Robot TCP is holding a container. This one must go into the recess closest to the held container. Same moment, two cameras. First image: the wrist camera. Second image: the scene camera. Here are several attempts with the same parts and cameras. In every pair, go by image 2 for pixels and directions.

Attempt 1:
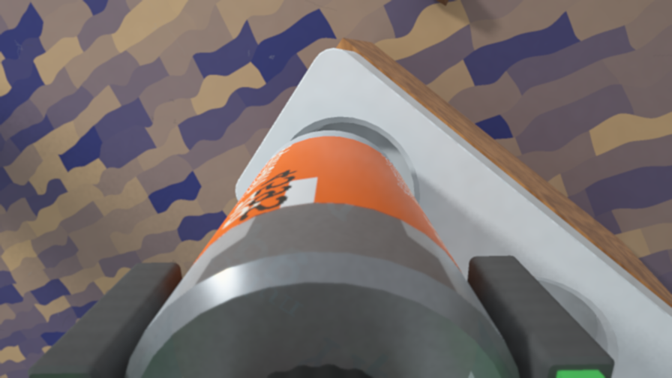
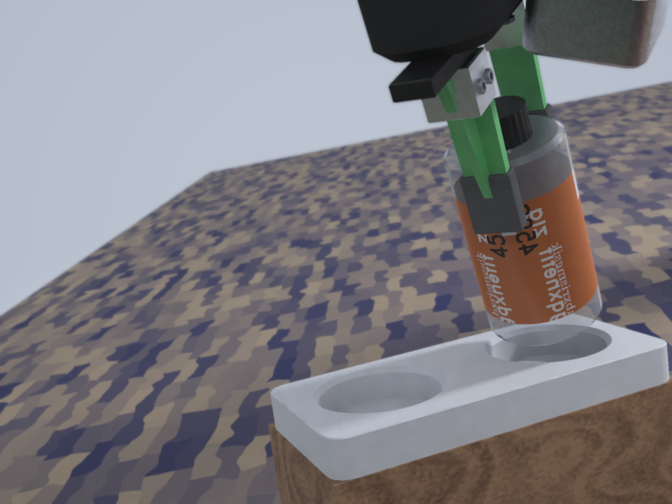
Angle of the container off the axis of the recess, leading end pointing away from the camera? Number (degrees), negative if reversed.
18
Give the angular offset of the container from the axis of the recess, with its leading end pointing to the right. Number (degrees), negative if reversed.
7
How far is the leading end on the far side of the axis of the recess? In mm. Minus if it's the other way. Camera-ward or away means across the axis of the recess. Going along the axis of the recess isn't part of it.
0.5
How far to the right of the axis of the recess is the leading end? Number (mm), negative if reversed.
0.5
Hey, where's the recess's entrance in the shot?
(547, 342)
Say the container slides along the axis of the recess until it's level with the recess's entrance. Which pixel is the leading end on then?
(548, 342)
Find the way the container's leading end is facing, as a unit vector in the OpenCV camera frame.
[0.30, 0.85, 0.43]

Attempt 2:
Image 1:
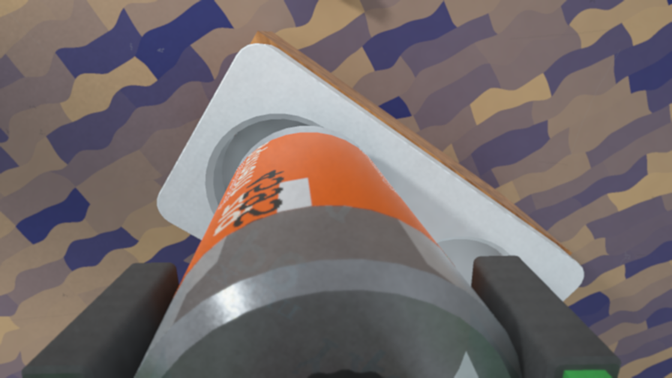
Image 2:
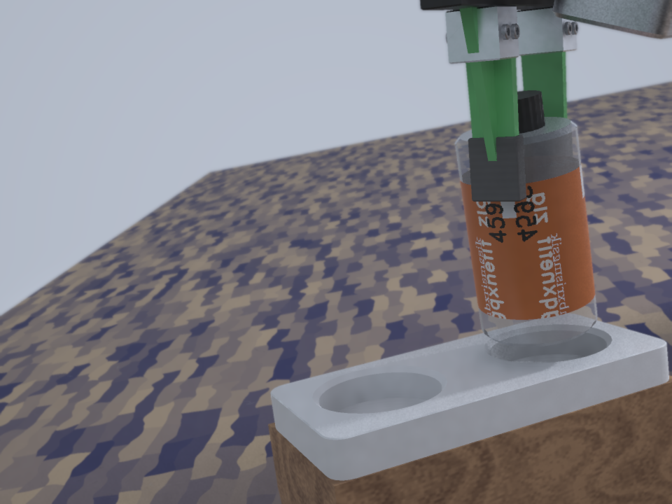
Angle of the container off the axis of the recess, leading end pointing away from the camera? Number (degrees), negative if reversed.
6
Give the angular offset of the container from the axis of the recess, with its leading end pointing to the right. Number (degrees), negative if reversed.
1
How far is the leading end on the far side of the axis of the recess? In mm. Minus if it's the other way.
-8.7
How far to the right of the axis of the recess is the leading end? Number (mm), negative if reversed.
-2.4
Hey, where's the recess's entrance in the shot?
(547, 342)
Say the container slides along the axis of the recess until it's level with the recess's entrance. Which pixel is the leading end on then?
(541, 349)
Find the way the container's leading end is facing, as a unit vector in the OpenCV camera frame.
[0.17, 0.95, 0.26]

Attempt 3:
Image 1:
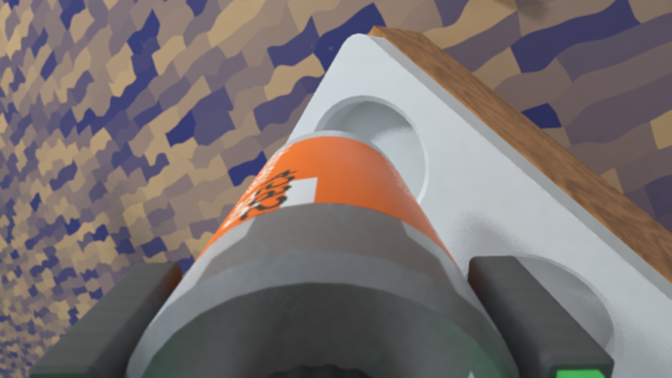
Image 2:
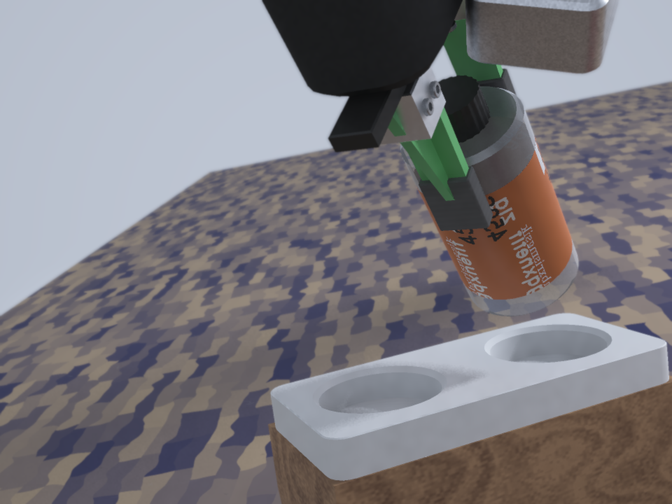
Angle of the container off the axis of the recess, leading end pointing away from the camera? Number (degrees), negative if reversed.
32
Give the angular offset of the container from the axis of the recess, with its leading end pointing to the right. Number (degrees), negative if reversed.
12
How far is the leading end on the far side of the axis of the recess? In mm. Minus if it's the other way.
-2.7
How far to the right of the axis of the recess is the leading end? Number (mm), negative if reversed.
-6.7
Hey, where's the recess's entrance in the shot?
(547, 342)
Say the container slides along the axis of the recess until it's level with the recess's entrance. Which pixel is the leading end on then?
(530, 345)
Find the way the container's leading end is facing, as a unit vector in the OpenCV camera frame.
[0.40, 0.69, 0.60]
